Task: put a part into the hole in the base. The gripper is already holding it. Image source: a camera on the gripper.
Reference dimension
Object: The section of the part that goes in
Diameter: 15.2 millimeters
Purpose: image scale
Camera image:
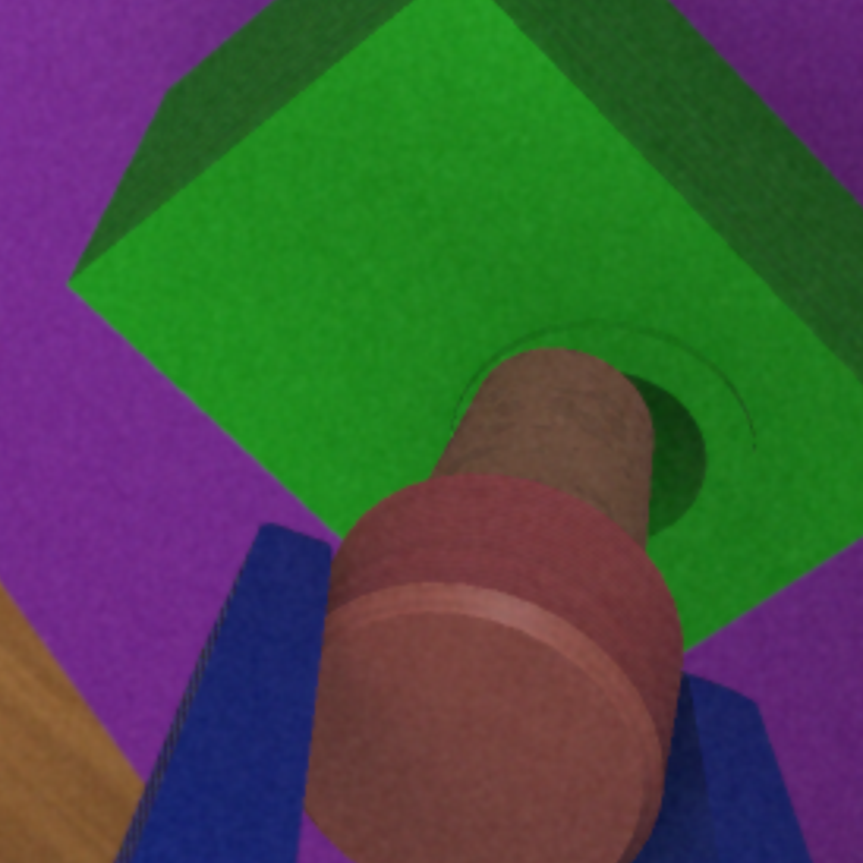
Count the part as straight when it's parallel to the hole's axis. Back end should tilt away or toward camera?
away

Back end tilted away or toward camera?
toward

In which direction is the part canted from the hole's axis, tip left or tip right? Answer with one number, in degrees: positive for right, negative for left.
7

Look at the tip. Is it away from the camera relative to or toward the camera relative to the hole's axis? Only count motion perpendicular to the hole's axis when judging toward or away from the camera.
Toward

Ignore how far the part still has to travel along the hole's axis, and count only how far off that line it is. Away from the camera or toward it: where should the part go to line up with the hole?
Away from it
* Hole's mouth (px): [601, 459]
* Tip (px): [561, 429]
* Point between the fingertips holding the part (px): [480, 656]
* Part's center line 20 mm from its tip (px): [505, 618]
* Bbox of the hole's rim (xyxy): [497, 370, 706, 544]
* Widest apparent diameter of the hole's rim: 210 px
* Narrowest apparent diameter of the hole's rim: 173 px
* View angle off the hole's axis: 37 degrees
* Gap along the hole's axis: 14.0 mm
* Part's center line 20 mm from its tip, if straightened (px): [545, 637]
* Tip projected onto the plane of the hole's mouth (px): [570, 314]
